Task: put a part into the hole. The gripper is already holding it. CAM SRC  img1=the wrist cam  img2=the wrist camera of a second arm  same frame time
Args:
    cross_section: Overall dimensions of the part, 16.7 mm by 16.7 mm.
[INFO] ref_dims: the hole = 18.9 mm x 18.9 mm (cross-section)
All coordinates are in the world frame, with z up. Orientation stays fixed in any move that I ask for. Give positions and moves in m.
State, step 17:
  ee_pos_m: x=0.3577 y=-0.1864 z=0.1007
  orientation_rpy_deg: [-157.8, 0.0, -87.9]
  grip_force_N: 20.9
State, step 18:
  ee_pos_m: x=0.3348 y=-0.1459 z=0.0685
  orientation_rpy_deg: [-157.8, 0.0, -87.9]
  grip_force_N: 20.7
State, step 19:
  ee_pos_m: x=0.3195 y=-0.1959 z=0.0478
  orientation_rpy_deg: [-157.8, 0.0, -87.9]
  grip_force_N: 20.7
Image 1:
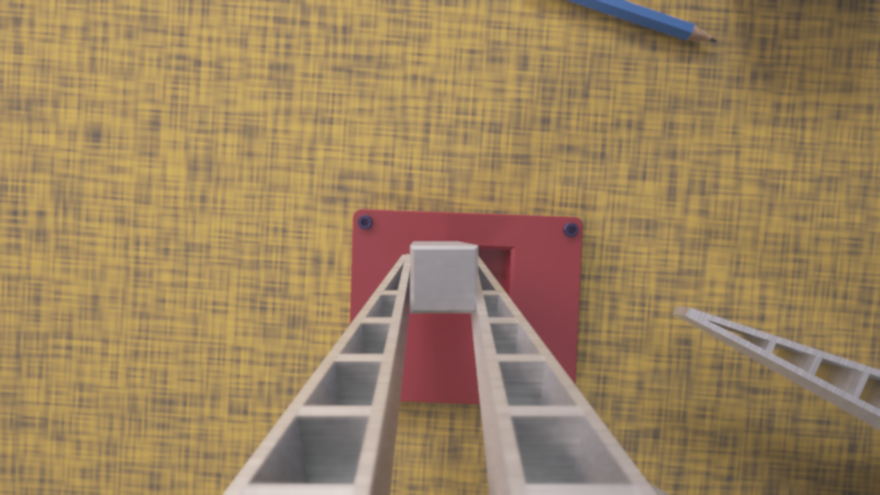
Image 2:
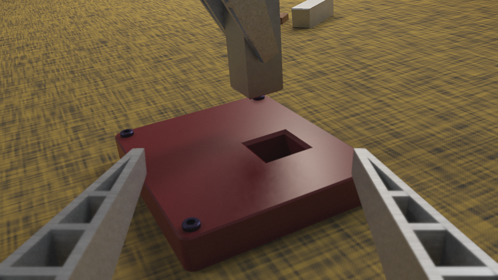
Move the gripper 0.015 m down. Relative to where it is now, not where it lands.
x=0.0000 y=0.0000 z=-0.0150

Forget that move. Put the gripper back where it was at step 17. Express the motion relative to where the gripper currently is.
x=0.0382 y=0.0095 z=0.0529
